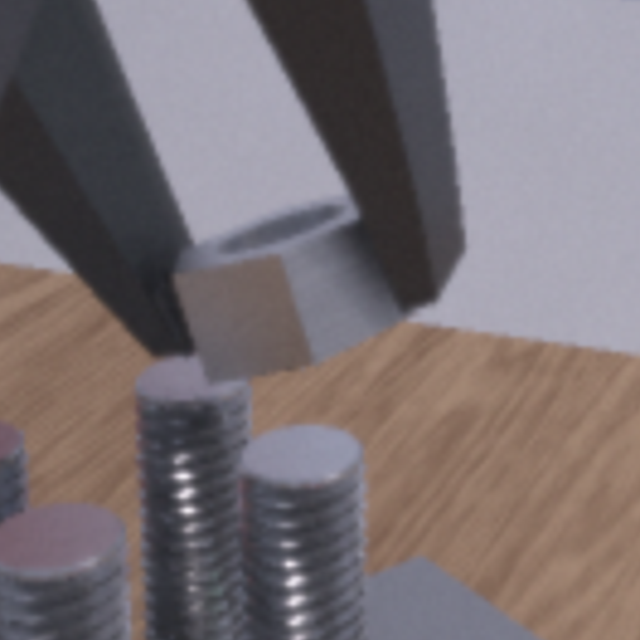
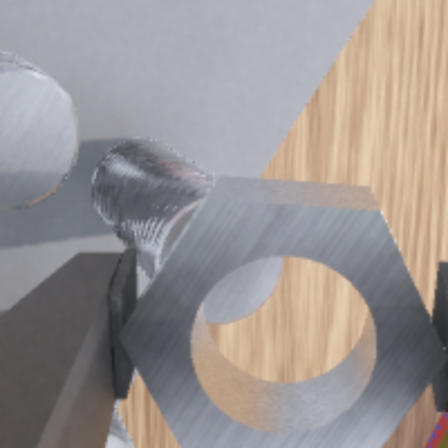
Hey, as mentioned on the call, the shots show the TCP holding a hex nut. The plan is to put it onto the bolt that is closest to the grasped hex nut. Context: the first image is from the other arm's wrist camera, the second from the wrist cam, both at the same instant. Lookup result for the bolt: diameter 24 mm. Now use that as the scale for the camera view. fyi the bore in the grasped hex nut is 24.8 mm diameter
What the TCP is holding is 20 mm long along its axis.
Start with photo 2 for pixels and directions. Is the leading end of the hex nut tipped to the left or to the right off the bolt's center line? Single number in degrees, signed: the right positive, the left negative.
19
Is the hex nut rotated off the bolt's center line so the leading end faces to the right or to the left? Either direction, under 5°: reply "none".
Right
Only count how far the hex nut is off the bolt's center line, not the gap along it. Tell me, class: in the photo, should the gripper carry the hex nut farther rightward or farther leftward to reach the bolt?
It should carry it farther leftward.
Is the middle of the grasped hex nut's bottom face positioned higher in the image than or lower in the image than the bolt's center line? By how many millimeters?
Lower, 1.3 mm
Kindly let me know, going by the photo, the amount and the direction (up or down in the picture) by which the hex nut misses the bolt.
Down, 1.3 mm
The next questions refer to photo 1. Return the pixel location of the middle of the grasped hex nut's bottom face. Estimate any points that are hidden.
(314, 334)
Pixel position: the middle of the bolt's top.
(301, 451)
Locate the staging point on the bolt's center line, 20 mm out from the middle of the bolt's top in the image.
(299, 350)
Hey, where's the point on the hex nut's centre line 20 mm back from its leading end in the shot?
(281, 230)
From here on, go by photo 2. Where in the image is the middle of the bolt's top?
(221, 261)
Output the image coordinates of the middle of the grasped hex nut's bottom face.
(285, 305)
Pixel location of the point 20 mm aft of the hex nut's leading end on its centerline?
(283, 346)
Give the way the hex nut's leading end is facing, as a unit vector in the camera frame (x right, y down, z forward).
[-0.01, -0.37, 0.93]
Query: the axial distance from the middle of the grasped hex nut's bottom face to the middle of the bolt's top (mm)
24.2 mm
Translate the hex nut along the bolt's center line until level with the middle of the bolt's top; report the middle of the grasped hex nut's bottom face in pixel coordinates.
(242, 267)
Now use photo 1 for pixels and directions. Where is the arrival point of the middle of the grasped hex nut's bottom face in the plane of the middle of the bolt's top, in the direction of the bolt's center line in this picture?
(316, 457)
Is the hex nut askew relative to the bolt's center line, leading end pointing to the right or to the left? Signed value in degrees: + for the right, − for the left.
16
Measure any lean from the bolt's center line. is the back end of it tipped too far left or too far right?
left
